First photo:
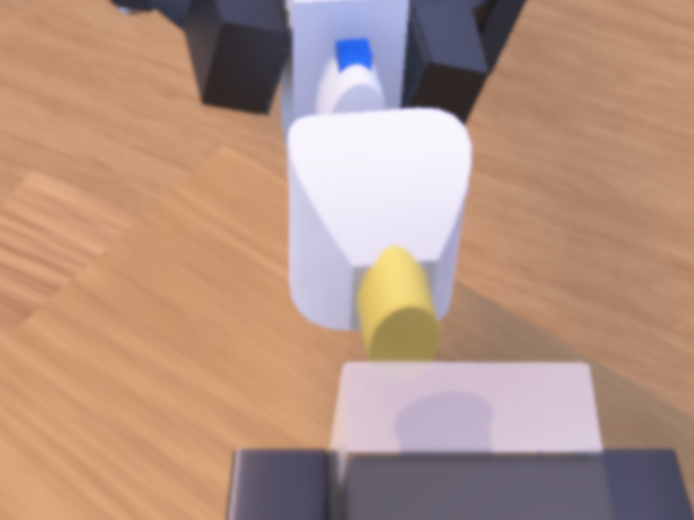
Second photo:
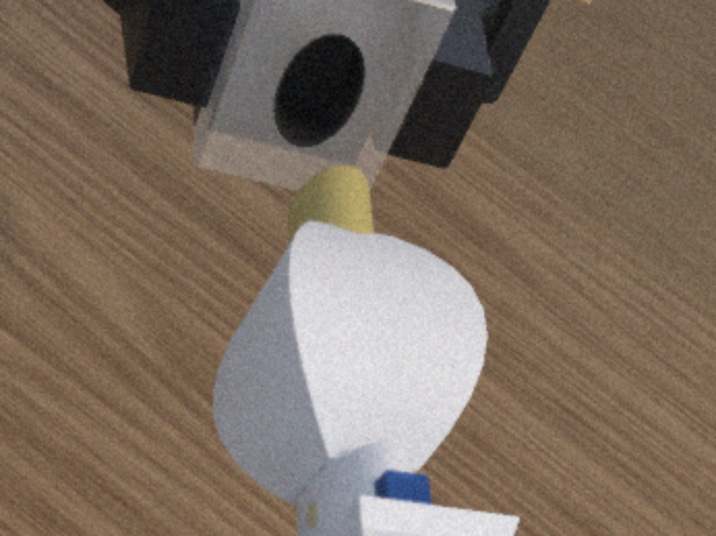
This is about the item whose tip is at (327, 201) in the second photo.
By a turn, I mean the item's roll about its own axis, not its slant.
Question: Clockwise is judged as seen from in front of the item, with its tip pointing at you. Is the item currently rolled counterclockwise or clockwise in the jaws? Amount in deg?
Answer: counterclockwise, 17°
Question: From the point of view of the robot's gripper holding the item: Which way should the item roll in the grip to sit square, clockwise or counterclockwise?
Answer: counterclockwise
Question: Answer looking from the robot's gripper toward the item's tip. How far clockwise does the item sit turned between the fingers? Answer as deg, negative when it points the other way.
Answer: 17
